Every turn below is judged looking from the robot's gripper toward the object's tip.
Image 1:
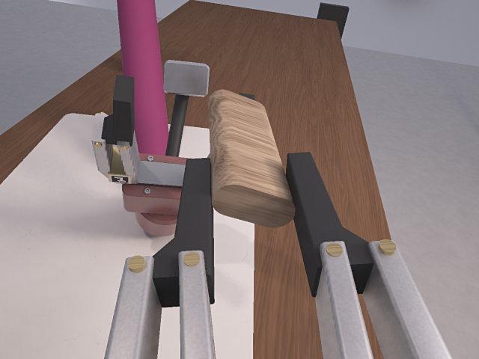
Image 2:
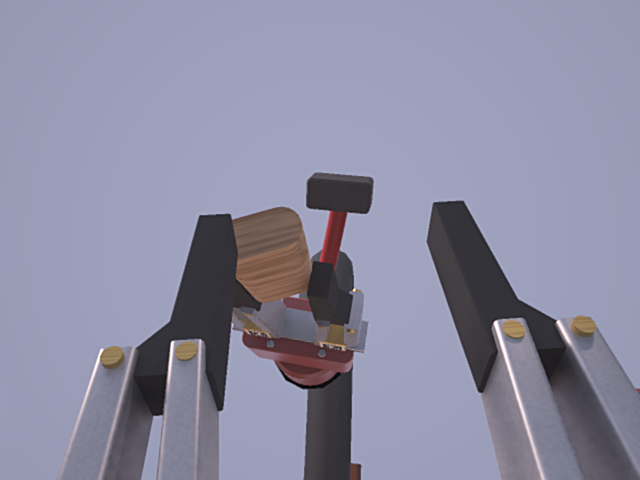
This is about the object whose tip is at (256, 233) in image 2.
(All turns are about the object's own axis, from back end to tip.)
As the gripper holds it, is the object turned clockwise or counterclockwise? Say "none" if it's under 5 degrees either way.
clockwise
